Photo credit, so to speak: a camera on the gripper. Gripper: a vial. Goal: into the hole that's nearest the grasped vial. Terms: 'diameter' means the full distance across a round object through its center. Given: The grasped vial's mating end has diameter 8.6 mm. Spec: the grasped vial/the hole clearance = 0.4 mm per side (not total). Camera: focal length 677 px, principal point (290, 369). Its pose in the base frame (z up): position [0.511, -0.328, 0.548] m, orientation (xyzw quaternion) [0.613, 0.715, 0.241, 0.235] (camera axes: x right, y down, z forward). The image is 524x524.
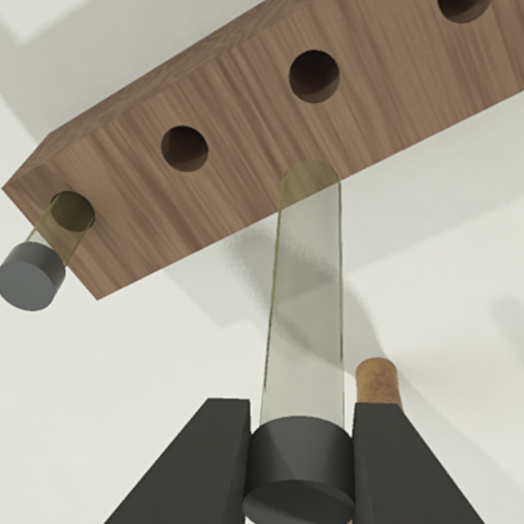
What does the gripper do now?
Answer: Swing the vial's rear end 9.7° toward the camera, pivoting on its tip. Shift the vial 3.9 mm toward the camera. Then push it straight in.
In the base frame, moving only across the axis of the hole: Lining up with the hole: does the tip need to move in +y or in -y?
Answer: -y
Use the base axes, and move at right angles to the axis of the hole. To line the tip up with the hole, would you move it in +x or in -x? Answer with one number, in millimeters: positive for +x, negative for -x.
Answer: -3.9
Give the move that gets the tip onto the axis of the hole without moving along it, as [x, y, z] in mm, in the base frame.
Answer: [-3.9, -0.7, 0.0]
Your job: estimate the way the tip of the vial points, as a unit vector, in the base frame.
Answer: [-0.17, -0.02, -0.99]
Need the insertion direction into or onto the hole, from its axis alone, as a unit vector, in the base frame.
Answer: [0.00, 0.00, -1.00]
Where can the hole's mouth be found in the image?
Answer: (314, 77)
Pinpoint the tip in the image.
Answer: (311, 184)
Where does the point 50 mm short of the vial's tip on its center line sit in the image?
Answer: (299, 490)
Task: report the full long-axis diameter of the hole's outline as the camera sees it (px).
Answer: 54 px
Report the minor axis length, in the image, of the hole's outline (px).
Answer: 51 px
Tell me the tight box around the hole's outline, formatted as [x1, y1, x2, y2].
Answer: [288, 49, 340, 103]
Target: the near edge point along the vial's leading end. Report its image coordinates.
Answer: (312, 159)
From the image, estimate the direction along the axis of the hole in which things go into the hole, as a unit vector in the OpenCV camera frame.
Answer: [0.04, -0.63, 0.77]
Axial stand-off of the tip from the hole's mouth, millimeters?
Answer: 37.1 mm
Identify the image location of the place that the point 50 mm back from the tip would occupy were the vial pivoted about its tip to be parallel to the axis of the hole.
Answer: (300, 432)
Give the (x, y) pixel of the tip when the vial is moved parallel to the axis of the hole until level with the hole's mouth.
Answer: (314, 99)
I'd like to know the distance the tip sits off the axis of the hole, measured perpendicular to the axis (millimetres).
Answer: 3.9 mm
